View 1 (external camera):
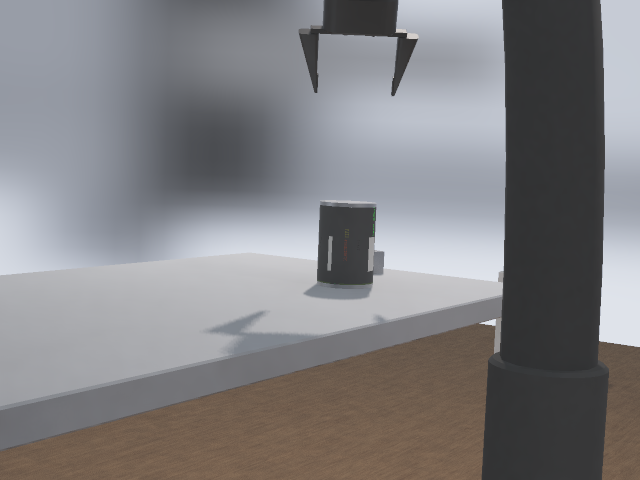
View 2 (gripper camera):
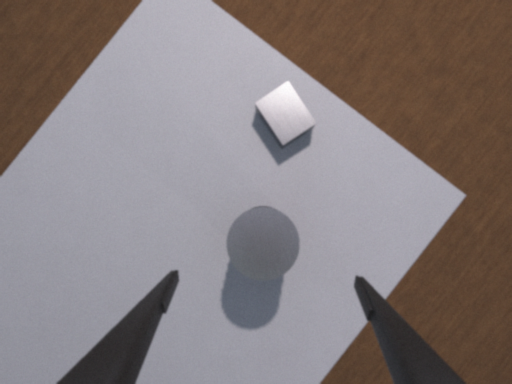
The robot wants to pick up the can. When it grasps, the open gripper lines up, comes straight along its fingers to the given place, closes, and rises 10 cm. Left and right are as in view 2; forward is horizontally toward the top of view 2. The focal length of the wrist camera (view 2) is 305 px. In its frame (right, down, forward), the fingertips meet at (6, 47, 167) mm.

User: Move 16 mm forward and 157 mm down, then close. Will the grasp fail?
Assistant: No
